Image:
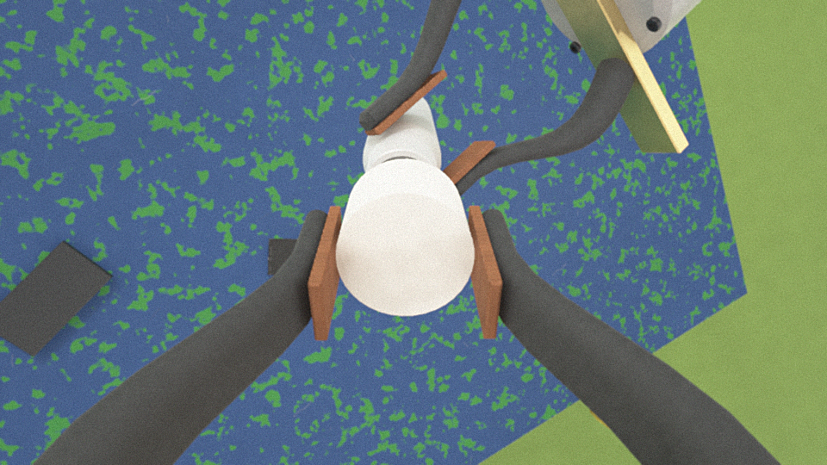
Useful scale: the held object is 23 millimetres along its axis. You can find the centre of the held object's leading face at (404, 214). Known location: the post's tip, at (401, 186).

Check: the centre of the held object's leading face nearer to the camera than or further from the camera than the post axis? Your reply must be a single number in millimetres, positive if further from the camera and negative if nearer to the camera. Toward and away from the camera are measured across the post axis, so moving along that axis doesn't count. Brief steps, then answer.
Leading end at (404, 214), post at (401, 186)
Gap along the axis ≈ 20.5 mm
Pushed straight on, it lands at (404, 186)
Its miss has a component of 0.1 px nearer to the camera
Scale that way ≈ 3.32 px/mm
Offset = 0.1 / 3.32 = 0.0 mm
Final answer: 0.0
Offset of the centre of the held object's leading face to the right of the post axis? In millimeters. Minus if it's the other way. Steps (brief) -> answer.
Leading end at (404, 214), post at (401, 186)
Gap along the axis ≈ 20.5 mm
Pushed straight on, it lands at (404, 186)
Its miss has a component of 2.8 px to the right
Scale that way ≈ 3.51 px/mm
Offset = 2.8 / 3.51 = 0.8 mm
Final answer: 0.8
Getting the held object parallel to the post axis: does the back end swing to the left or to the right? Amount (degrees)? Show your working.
Leading end at (404, 214)
20 mm back along its center line: (405, 251)
If it were straight, that would be at (405, 251)
The difference has a component of 0.1 px to the right
At about 4.76 px/mm, that's 0.1 / 4.76 = 0.0 mm
Its back end leans asin(0.0 / 20) = 0° that way
Final answer: 0°
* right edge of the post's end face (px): (438, 186)
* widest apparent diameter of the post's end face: 73 px
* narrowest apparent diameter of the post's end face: 69 px
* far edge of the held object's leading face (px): (404, 264)
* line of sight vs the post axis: 20°
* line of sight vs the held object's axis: 23°
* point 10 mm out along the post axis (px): (401, 198)
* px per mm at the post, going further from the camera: 3.3
